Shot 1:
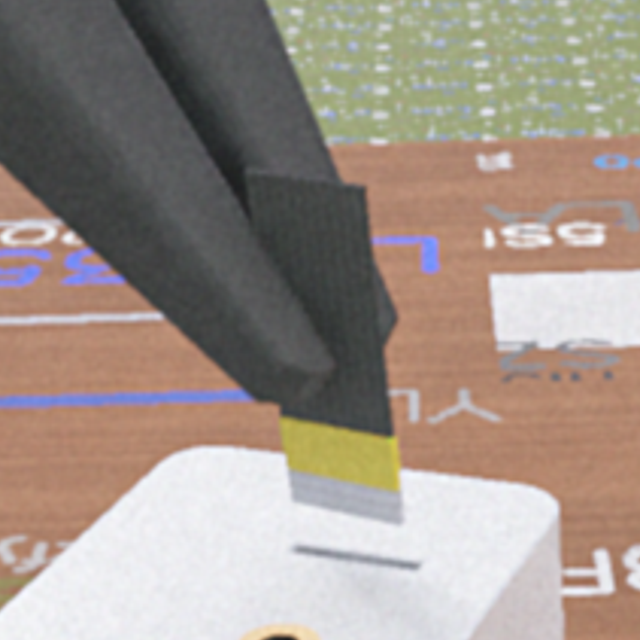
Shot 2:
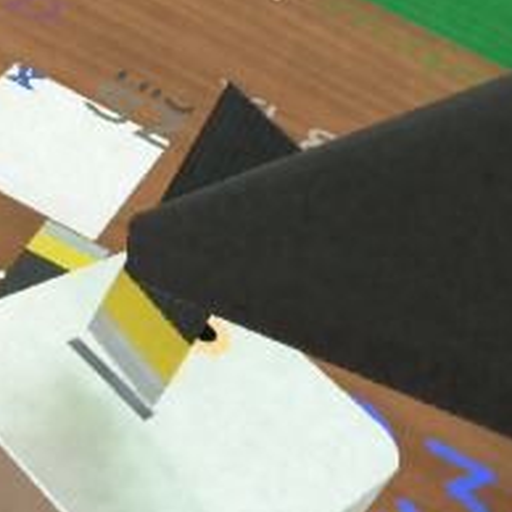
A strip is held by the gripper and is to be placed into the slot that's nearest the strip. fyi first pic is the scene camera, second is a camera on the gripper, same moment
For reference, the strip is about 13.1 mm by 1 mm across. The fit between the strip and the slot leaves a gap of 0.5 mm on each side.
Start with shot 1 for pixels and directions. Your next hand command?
Tilt the strip's rear end 3 deg right and 4 deg away from the camera, pivoting on its tip. Turn it 8 deg counterclockwise, as seen from its rear end. Shift the strip 2.1 mm towards the camera. Then guide it straight in.
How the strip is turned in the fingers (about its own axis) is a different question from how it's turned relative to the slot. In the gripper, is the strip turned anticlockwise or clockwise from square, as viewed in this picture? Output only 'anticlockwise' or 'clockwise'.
anticlockwise
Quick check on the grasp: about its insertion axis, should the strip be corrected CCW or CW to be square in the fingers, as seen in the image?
CW
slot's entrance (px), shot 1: x=355, y=555
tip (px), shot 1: x=348, y=512
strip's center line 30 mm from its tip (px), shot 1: x=312, y=242
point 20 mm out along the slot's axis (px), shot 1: x=341, y=373
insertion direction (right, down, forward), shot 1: [0.07, 0.90, 0.44]
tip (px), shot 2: x=120, y=365
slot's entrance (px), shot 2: x=111, y=376
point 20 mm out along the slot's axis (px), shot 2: x=174, y=256
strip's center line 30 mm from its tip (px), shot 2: x=238, y=168
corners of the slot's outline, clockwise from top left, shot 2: x=67, y=340, x=78, y=335, x=156, y=413, x=144, y=419
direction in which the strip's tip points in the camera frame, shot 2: [-0.42, 0.77, 0.49]
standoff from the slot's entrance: 3.9 mm
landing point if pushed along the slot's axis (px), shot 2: x=108, y=387
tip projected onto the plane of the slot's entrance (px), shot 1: x=350, y=546
